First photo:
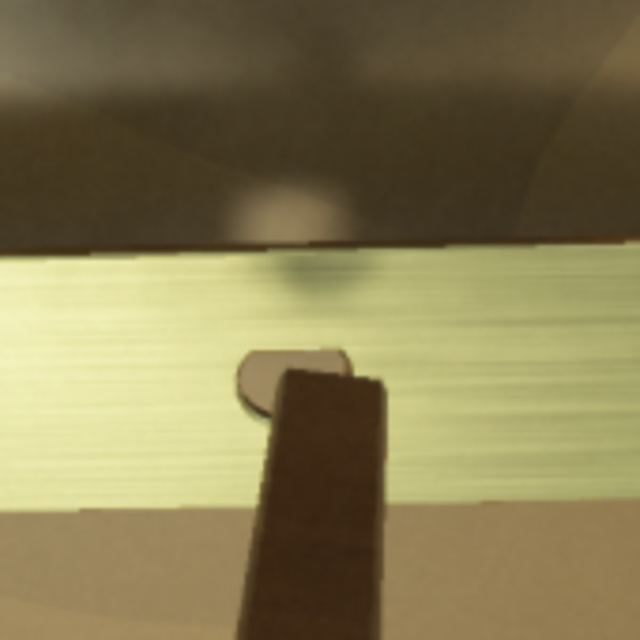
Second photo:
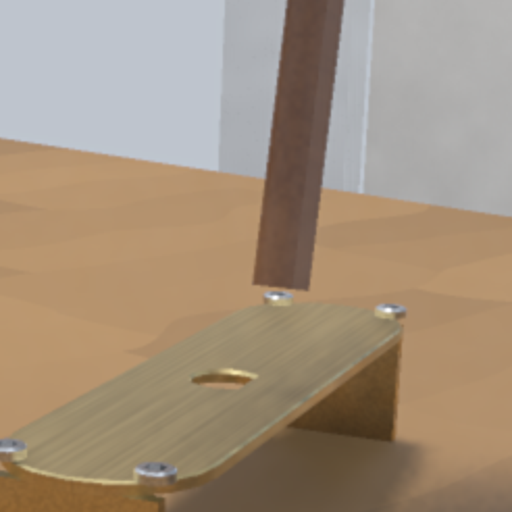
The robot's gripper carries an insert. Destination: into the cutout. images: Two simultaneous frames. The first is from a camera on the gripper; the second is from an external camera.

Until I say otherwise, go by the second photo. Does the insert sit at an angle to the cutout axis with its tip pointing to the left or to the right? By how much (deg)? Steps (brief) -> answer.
Tip at (283, 288)
30 mm back along its center line: (303, 124)
If it were straight, that would be at (291, 124)
The difference has a component of 12.3 px to the right
At about 5.56 px/mm, that's 12.3 / 5.56 = 2.2 mm
Its back end leans asin(2.2 / 30) = 4° that way, so its tip points to the left
Final answer: 4 degrees left

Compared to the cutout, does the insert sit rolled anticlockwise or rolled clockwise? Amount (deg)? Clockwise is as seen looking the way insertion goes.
1 degree clockwise

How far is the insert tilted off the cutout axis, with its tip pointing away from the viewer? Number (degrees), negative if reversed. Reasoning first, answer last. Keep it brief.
If it were straight, the insert would be seen about 78° from end-on
It's seen about 90° from end-on
Its back end leans 90 - 78 = 12° away from the viewer, so its tip points toward the viewer
Final answer: -12

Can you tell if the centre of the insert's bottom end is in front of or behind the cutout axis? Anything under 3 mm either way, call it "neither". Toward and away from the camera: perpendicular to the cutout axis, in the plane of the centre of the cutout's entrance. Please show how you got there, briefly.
The second photo: tip at (283, 288), cutout at (225, 378)
The first photo: tip at (331, 399), cutout at (294, 382)
Let g be the gap along the axis, d the offset away from the second photo's camera, and s the offset to the right in the second photo
s ≈ 9.9 mm
In the second photo it looks 17.0 mm out along the axis: 0.97 g + 0.25 d = 17.0
In the first photo it looks 3.3 mm across the axis (right is positive): -1.0 d - 0.1 s = 3.3
Solving: g = 18.6 mm, d = -4.3 mm
Final answer: in front
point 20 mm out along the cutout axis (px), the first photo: (320, 490)
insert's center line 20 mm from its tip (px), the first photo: (319, 526)
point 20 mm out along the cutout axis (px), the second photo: (230, 274)
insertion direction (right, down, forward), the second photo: [-0.02, 0.97, 0.25]
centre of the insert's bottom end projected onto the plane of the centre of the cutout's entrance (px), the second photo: (278, 387)
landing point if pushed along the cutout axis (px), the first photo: (305, 305)

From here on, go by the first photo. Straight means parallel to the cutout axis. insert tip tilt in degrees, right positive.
12

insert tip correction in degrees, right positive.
-12

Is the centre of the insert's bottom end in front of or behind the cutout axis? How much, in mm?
10.2 mm in front

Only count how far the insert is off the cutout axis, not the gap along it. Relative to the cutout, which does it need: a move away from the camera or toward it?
away
